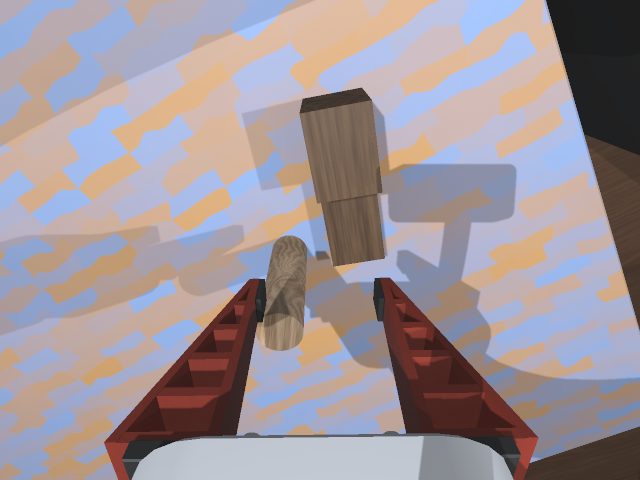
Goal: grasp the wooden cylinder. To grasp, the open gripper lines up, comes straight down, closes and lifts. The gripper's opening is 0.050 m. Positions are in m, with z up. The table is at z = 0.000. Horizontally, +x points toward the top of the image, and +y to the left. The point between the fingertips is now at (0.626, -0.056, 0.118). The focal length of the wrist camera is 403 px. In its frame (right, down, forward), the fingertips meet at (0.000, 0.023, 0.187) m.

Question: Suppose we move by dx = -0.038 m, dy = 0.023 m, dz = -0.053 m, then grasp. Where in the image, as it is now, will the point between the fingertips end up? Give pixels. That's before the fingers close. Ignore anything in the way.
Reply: (282, 291)

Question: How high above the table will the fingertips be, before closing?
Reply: 0.065 m

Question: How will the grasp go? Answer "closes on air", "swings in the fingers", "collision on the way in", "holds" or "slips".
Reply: holds
